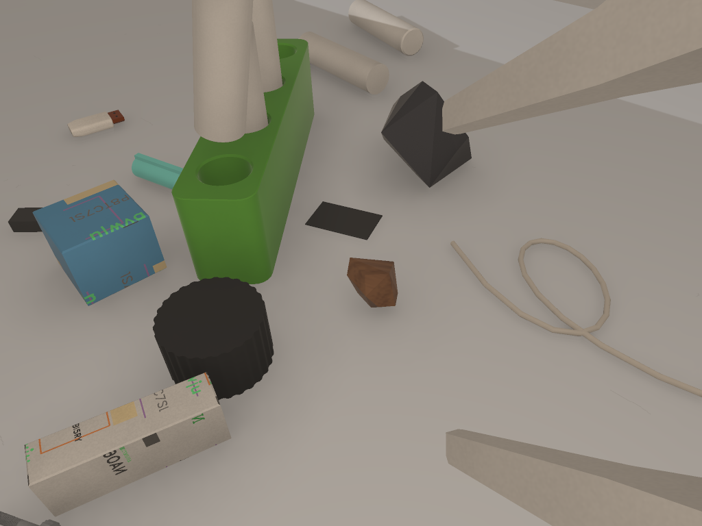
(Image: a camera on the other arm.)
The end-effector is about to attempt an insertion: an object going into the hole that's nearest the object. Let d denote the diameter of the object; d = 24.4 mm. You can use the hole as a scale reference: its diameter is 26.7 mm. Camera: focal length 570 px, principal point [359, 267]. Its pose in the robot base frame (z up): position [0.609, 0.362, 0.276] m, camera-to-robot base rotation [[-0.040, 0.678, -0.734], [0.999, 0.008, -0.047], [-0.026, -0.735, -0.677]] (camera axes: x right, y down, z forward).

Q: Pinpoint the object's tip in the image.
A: [220, 129]
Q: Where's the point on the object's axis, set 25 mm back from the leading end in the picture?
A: [221, 82]
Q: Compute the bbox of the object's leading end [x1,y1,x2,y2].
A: [196, 116, 243, 142]
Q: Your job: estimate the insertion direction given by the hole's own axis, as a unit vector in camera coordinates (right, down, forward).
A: [0.03, 0.74, 0.68]
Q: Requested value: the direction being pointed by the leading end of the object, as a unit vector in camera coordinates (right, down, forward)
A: [-0.19, 0.68, 0.71]
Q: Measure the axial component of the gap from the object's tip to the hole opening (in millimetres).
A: 18.0
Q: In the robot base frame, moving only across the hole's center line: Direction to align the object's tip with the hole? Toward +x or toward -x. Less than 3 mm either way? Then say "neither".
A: +x
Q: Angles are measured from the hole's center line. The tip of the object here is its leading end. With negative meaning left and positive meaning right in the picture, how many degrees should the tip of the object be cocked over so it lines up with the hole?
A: 11°
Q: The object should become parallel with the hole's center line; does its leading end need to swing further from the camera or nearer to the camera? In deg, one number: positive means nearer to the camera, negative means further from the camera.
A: 7
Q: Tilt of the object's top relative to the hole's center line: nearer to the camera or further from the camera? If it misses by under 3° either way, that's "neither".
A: nearer
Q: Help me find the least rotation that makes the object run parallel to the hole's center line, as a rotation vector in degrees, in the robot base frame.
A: [13, -3, 0]
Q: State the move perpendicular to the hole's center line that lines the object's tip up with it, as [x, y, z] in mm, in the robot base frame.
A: [7.7, 0.4, 0.0]
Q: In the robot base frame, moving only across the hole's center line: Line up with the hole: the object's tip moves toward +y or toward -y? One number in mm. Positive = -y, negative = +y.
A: -0.4
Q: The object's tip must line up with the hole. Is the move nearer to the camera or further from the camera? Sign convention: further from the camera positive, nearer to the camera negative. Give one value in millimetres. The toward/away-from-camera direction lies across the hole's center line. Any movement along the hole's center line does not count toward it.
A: -7.4
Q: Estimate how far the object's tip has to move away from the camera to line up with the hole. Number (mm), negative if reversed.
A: -7.4
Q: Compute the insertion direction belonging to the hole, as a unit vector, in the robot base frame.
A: [0.00, 0.00, -1.00]
